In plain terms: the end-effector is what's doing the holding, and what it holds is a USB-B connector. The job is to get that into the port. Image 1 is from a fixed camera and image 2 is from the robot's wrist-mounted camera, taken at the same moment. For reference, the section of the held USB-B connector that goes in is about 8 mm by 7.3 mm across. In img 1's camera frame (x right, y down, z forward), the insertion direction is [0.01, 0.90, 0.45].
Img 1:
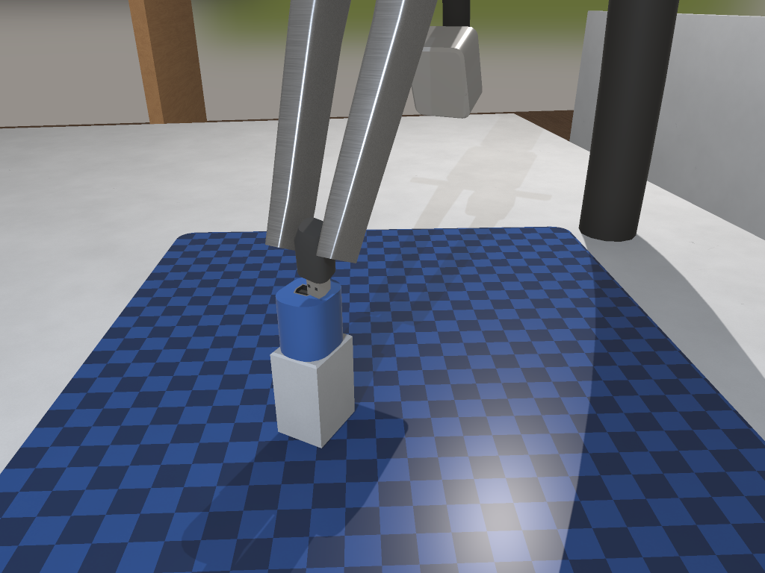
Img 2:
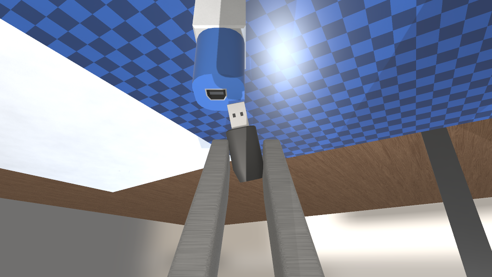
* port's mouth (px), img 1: (306, 290)
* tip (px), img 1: (318, 291)
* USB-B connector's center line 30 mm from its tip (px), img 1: (314, 238)
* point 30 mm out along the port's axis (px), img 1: (301, 224)
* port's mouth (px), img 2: (216, 94)
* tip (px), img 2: (235, 104)
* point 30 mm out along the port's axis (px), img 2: (213, 154)
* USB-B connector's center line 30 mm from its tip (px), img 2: (248, 167)
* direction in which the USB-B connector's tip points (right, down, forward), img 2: [-0.20, -0.97, 0.13]
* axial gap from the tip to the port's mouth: 3.3 mm
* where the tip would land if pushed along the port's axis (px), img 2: (235, 99)
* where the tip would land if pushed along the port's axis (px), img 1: (318, 298)
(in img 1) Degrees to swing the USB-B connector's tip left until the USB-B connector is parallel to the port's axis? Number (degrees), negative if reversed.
1
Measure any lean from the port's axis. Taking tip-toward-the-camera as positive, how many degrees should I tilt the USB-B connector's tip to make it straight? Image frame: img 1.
21 degrees
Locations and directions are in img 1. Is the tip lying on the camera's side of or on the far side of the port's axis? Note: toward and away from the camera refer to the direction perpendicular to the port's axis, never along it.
camera's side
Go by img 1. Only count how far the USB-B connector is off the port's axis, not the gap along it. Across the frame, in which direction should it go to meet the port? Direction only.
left
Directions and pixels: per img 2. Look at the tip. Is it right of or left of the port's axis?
right
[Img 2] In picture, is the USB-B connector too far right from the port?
Yes
